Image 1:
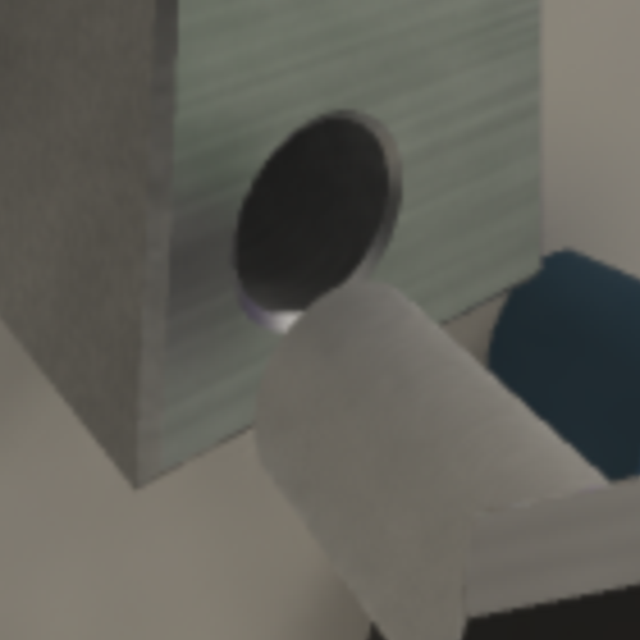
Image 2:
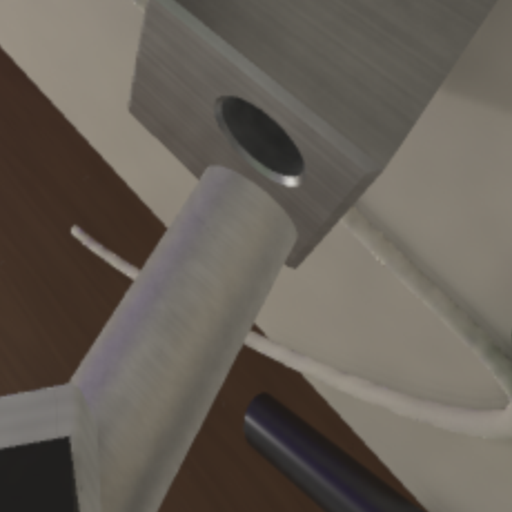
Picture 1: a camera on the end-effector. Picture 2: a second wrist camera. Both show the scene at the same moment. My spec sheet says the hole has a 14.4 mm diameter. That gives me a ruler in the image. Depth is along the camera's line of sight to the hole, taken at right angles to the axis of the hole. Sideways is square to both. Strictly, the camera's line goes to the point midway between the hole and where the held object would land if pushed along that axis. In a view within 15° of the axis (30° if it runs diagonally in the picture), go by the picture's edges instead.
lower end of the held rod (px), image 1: [341, 384]
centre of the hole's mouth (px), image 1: [320, 218]
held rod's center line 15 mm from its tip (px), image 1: [441, 495]
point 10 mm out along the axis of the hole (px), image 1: [388, 267]
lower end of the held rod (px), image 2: [249, 203]
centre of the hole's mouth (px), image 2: [257, 140]
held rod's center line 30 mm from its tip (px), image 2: [117, 431]
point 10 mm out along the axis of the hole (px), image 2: [218, 186]
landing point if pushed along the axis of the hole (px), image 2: [293, 147]
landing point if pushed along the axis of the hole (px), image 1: [267, 317]

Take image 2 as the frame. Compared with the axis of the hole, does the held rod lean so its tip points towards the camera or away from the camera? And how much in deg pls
towards, 2 deg

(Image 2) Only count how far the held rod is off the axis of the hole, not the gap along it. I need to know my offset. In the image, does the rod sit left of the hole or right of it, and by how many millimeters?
Right of it, 4.2 mm

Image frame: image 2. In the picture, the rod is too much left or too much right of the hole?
Too much right

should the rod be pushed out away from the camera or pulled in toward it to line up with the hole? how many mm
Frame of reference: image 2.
pushed out away from the camera, 6.1 mm

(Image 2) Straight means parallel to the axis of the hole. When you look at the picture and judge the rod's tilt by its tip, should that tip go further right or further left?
The tip should go further right.
